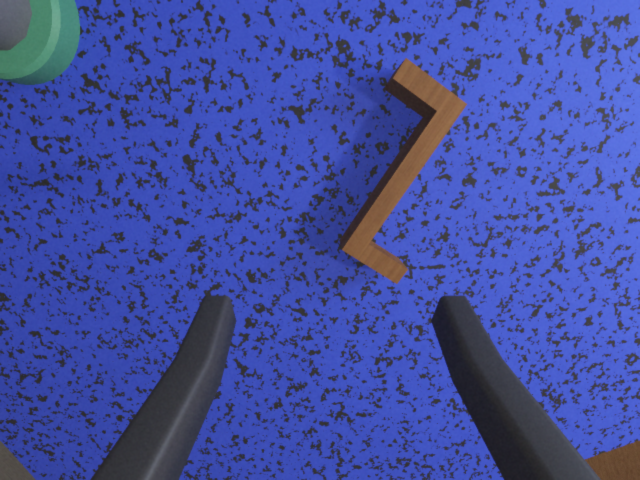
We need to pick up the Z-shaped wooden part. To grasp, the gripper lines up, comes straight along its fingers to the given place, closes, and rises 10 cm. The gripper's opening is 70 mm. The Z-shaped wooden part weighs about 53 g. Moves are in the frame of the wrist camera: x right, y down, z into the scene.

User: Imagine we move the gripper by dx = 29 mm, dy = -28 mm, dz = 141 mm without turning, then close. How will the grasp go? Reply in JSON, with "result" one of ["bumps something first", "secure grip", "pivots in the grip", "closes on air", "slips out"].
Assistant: {"result": "secure grip"}

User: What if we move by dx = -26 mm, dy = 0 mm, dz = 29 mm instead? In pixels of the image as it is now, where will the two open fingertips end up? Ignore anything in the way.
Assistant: (194, 294) and (352, 294)

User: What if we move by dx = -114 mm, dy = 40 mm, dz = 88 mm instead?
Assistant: (93, 342) and (204, 341)

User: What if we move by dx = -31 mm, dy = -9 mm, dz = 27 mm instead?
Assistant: (180, 274) and (341, 274)

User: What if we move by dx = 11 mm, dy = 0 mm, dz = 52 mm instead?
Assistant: (283, 286) and (418, 286)

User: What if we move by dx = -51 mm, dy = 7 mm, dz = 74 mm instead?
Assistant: (182, 293) and (302, 293)

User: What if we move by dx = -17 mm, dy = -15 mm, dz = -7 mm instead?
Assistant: (174, 268) and (390, 268)

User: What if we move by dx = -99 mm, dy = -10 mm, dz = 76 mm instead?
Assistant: (103, 263) and (221, 263)
